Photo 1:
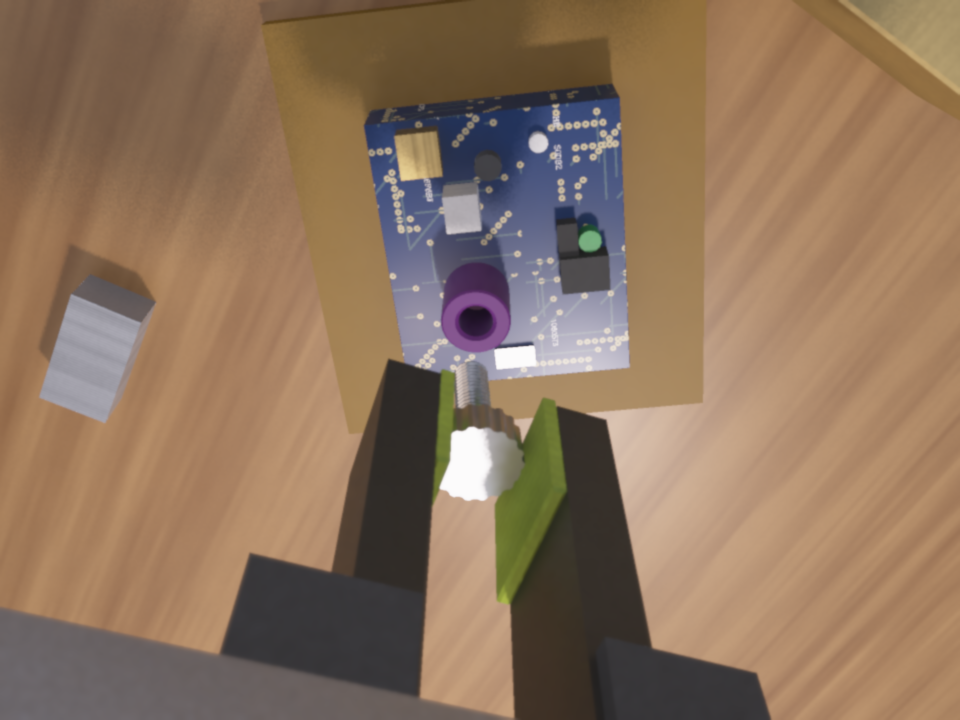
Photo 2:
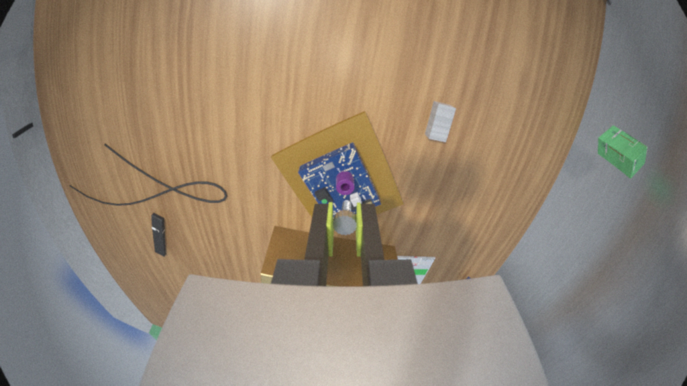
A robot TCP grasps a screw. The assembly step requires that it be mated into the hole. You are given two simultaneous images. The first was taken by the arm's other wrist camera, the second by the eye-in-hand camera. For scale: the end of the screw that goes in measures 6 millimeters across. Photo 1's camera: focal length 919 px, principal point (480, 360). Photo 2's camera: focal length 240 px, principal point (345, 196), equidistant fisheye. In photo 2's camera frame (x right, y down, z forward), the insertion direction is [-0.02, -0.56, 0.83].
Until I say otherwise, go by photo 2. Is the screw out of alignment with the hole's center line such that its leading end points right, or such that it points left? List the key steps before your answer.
Leading end at (346, 203)
20 mm back along its center line: (344, 221)
If it were straight, that would be at (347, 223)
The difference has a component of 2.7 px left
At about 1.67 px/mm, that's 2.7 / 1.67 = 1.6 mm
Its back end leans asin(1.6 / 20) = 5° that way, so its leading end points right
Answer: Right

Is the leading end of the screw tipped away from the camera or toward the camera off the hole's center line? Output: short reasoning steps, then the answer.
If it were straight, the screw would be seen about 36° from end-on
It's seen about 32° from end-on
Its back end leans 36 - 32 = 4° toward the camera, so its leading end points away from the camera
Answer: Away
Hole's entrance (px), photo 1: (475, 322)
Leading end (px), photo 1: (470, 374)
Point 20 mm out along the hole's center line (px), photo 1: (474, 375)
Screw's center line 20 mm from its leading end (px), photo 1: (476, 448)
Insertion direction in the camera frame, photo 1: [0.01, -0.49, 0.87]
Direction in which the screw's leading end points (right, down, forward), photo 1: [-0.05, -0.56, 0.83]
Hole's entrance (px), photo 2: (345, 187)
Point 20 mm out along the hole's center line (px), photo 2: (345, 203)
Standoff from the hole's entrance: 20.1 mm
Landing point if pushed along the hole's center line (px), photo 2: (346, 187)
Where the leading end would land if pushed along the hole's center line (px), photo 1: (472, 321)
